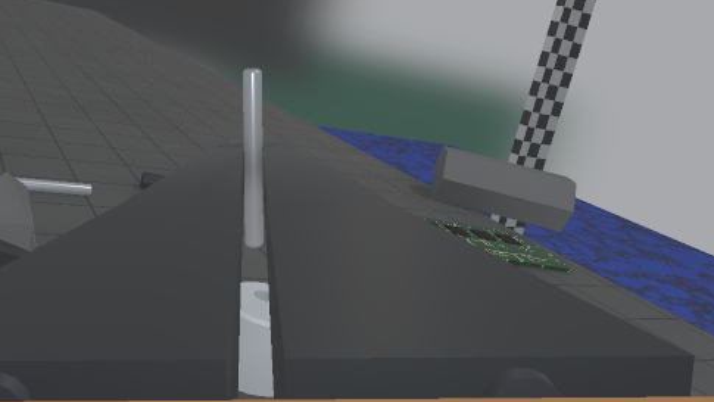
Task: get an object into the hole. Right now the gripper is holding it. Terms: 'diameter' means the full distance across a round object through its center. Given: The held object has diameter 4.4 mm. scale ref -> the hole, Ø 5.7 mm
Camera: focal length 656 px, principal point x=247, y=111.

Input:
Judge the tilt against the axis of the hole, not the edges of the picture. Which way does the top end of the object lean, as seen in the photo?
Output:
Left
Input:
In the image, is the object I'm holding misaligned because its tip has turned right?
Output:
Yes
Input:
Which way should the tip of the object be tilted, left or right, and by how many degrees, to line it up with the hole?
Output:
Left, 14 degrees
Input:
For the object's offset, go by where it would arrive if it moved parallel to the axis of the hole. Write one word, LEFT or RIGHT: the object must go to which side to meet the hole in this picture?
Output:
RIGHT
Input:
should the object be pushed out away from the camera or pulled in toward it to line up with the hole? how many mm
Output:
pushed out away from the camera, 5 mm
